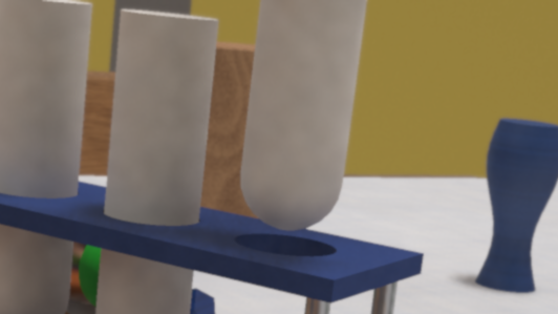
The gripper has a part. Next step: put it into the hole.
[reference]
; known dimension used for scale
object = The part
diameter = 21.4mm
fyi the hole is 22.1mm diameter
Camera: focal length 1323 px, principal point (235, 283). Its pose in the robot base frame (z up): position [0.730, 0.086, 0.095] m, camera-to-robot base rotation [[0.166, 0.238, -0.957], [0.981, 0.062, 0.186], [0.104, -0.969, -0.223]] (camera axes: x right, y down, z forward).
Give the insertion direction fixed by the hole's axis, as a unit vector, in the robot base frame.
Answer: [0.00, 0.00, -1.00]

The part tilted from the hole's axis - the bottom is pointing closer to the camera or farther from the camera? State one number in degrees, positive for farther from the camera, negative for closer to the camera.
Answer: -1

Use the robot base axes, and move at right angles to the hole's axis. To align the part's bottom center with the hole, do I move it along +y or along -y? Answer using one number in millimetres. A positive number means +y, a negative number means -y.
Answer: +0.8

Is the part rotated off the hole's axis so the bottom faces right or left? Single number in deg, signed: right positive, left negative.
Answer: -1

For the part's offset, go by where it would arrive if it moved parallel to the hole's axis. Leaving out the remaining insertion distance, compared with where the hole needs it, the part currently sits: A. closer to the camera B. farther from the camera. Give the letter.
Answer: A
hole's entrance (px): (285, 244)
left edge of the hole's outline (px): (234, 238)
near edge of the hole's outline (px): (284, 254)
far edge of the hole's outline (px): (286, 235)
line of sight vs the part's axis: 80°
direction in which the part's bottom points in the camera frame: [-0.11, 0.97, 0.21]
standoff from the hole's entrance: 3.8 mm
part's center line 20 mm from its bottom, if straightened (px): (296, 134)
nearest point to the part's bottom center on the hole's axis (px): (287, 227)
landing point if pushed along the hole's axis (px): (283, 246)
